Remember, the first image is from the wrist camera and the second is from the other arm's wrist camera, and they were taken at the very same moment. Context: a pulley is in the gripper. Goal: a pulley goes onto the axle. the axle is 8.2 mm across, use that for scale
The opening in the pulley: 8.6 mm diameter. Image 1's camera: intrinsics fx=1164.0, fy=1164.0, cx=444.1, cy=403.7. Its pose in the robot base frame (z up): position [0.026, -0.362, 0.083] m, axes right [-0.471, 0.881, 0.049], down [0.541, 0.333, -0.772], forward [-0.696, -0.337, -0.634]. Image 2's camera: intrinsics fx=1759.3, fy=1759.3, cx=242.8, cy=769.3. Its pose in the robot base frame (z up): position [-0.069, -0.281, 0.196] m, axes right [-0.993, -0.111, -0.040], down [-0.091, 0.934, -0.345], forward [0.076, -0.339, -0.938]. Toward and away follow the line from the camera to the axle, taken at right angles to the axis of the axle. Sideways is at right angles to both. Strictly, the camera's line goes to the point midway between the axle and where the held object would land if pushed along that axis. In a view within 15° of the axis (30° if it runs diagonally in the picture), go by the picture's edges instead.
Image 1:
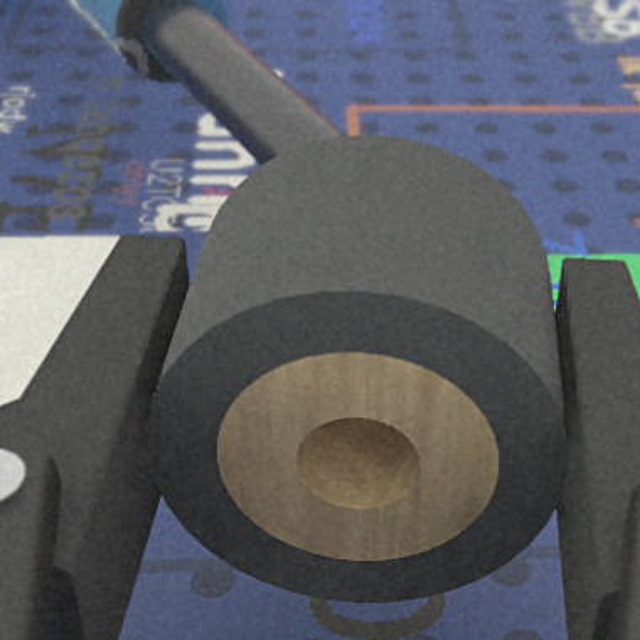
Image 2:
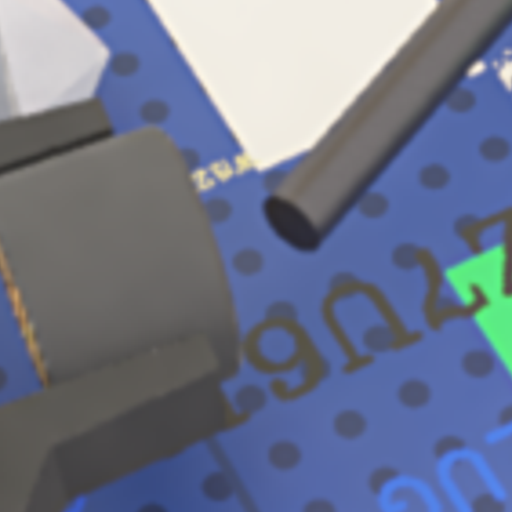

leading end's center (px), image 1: (376, 289)
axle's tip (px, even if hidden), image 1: (383, 228)
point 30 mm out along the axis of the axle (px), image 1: (579, 415)
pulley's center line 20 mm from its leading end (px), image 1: (359, 450)
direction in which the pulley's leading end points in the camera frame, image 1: [0.01, -0.64, 0.77]
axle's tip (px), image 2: (291, 224)
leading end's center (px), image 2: (199, 251)
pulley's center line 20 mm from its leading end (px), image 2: (33, 310)
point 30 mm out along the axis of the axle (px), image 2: (129, 410)
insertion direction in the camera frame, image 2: [0.60, -0.76, 0.25]
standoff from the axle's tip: 9.4 mm
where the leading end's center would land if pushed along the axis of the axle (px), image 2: (249, 195)
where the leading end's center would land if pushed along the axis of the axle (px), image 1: (325, 236)

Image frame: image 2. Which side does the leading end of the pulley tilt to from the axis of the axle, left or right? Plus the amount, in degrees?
right, 28°

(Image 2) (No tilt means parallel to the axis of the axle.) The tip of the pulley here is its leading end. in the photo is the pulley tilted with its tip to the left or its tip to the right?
right

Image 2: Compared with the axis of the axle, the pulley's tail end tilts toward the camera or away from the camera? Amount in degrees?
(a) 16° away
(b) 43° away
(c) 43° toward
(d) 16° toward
a

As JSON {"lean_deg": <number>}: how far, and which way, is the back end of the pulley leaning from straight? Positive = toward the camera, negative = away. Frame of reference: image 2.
{"lean_deg": -16}

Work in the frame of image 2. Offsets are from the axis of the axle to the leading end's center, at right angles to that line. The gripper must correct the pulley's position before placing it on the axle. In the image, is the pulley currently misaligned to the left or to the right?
To the left

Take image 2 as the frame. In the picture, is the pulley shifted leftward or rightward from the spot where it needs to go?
It's shifted leftward.

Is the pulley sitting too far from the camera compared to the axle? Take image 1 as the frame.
No

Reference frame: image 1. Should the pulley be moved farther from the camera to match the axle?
Yes
